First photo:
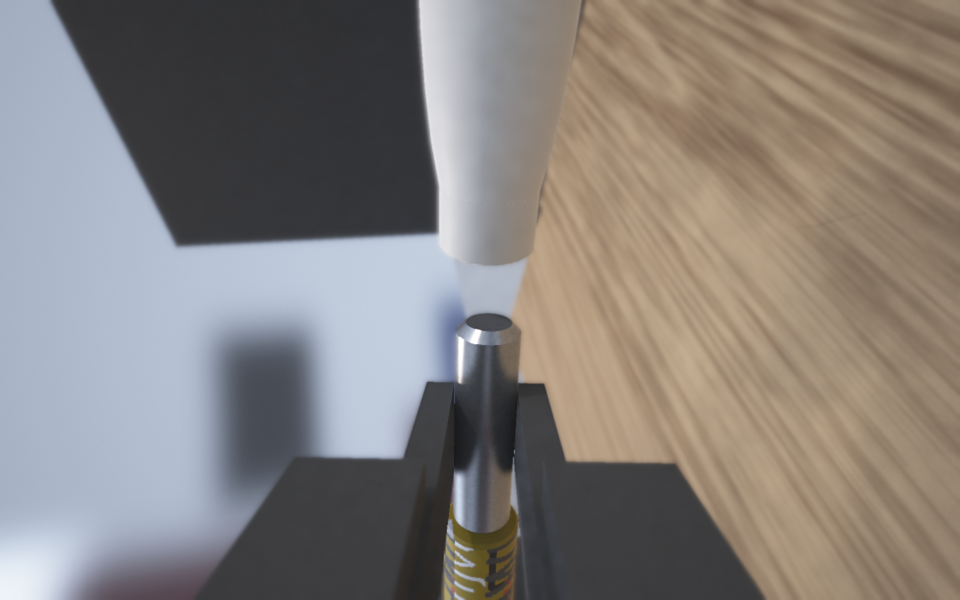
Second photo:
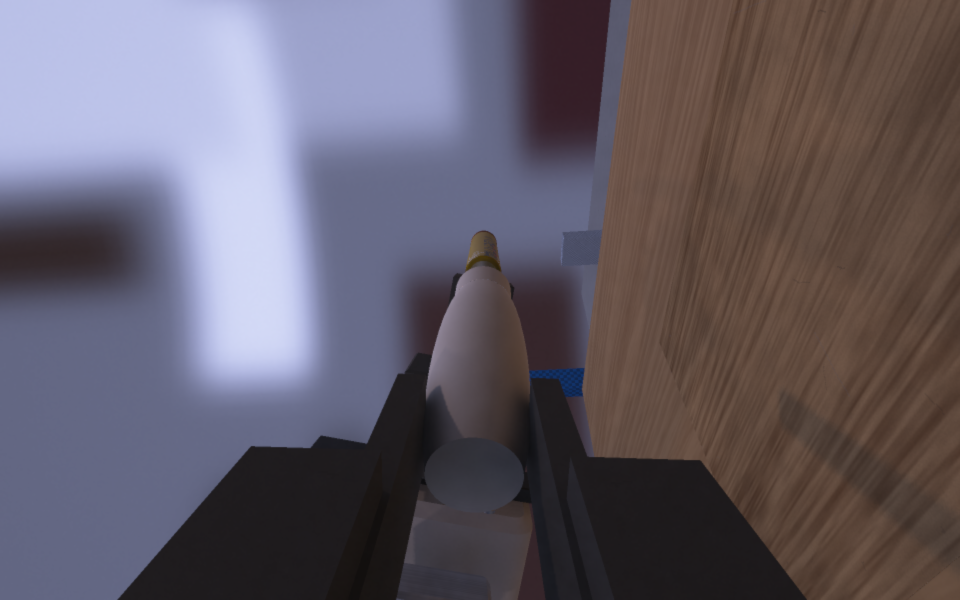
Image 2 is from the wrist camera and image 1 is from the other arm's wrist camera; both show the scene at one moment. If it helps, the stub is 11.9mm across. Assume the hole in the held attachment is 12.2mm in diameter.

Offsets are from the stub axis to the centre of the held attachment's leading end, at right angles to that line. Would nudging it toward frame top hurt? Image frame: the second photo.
Yes
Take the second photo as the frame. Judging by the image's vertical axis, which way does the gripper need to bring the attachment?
Down
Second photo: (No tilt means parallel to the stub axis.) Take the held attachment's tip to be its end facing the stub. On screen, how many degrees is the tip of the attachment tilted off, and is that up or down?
11°, up
